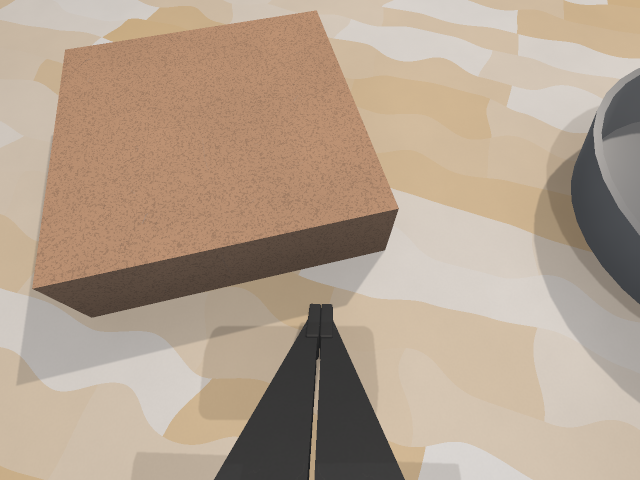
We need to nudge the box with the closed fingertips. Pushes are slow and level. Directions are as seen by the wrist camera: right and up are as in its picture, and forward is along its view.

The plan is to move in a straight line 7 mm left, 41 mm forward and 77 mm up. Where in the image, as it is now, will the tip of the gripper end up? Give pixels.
(307, 156)

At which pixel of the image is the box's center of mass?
(217, 145)

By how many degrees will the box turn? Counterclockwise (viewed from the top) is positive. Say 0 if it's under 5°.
28

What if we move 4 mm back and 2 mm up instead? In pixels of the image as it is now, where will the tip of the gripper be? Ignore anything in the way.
(321, 312)

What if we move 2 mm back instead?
(321, 315)

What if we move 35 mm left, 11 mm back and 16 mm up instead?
(232, 279)

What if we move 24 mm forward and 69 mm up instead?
(320, 165)
